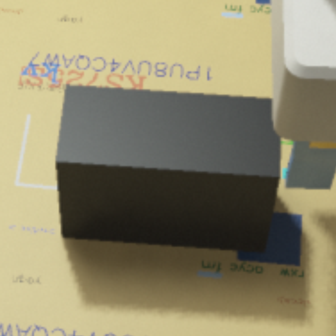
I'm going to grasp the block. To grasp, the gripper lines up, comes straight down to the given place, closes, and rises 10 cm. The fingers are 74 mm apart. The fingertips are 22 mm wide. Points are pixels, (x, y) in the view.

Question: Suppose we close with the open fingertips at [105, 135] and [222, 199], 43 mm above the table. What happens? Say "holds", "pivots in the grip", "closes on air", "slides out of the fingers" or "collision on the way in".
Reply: collision on the way in
